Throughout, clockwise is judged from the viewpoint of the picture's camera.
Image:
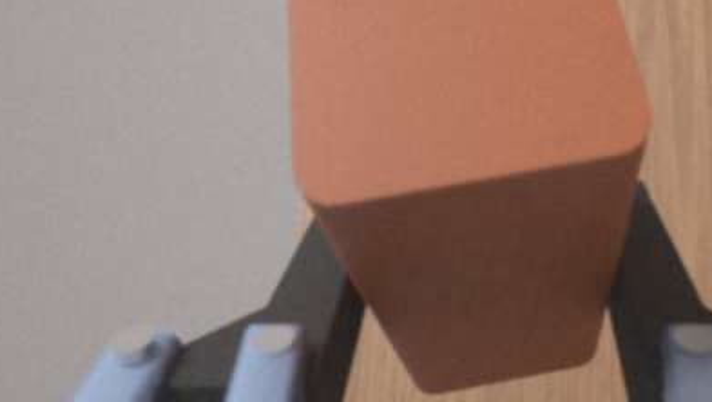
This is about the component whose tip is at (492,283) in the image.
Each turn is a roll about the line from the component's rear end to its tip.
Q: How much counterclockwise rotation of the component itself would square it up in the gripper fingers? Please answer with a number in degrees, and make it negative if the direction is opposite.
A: -10

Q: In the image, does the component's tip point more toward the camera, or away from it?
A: Away
